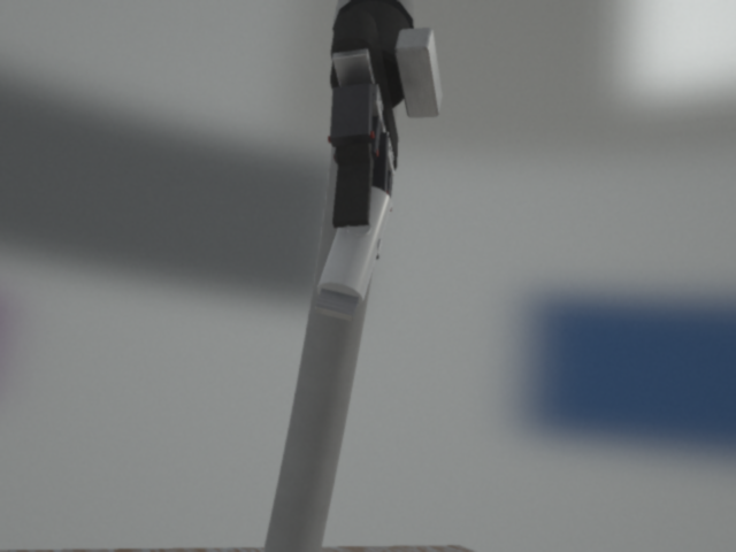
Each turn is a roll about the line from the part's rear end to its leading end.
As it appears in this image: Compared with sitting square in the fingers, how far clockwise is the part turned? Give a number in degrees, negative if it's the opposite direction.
14
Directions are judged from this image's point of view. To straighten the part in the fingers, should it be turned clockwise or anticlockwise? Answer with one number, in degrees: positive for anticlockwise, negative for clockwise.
14
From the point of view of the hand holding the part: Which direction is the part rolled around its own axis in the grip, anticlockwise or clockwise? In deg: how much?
Anticlockwise, 14°
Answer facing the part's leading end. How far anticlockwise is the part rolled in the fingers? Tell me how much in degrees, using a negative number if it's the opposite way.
-14
